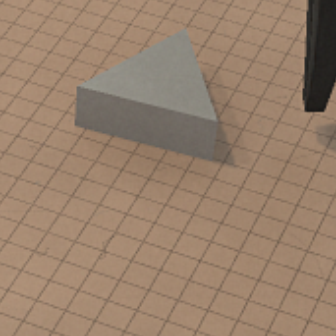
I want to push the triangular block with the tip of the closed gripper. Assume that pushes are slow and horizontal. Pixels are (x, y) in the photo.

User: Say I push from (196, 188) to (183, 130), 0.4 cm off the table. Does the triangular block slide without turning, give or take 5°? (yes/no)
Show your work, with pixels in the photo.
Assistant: In the photo, it goes mostly up.
The center of mass is at (158, 97). Projected to the push's height, it's at (157, 108).
The push's line passes right of the center of mass.
Pushing up, right of the center of mass, turns it counterclockwise.
Answer: no
